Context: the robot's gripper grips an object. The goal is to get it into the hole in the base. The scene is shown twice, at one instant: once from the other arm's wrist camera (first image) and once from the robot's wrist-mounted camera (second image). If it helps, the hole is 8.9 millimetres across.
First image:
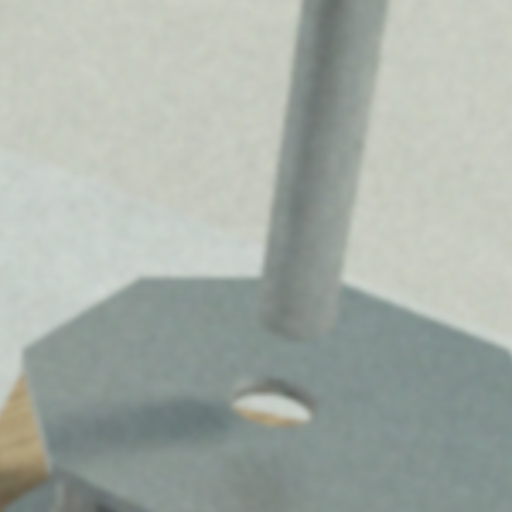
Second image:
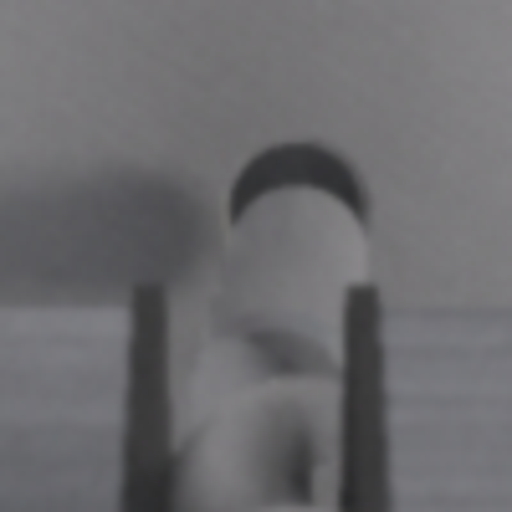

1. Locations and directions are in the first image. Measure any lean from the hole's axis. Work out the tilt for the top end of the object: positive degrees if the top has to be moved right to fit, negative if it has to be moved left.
+2°

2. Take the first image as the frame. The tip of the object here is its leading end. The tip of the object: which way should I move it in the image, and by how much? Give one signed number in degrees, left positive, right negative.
2°

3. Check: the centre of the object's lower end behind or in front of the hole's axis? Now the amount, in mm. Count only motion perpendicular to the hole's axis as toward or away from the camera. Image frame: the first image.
In front, 0.8 mm

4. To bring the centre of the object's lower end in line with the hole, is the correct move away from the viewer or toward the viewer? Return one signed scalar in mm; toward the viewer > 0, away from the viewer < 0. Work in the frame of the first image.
-0.8
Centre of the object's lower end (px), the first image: (293, 324)
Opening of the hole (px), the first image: (273, 401)
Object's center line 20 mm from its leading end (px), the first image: (319, 159)
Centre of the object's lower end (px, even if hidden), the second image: (297, 251)
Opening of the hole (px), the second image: (295, 210)
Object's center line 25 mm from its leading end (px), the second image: (286, 330)
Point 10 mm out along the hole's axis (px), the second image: (298, 235)
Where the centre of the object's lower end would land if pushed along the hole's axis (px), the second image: (295, 224)
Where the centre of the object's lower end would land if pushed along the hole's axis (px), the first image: (277, 405)

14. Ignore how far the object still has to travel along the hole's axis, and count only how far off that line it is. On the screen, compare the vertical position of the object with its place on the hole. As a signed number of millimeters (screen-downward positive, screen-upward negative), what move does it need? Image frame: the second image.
-1.0 mm

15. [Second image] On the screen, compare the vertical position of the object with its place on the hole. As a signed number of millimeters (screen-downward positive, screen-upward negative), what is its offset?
+1.0 mm

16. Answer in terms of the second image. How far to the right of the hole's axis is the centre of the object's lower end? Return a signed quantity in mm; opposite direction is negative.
0.0
